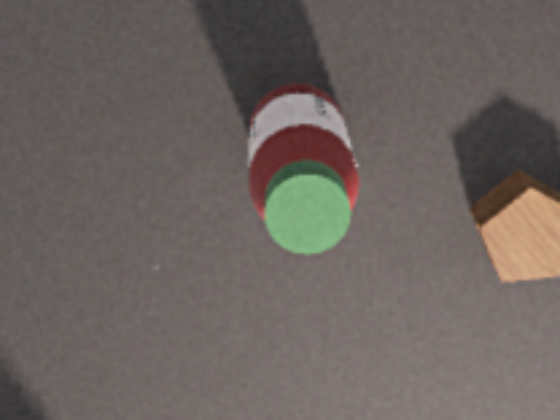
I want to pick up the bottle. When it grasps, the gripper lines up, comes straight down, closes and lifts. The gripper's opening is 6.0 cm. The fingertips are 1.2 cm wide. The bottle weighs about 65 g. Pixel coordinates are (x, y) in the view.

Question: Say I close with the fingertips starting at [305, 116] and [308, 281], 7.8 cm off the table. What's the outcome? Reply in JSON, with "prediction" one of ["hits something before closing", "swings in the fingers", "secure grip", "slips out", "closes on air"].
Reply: {"prediction": "secure grip"}
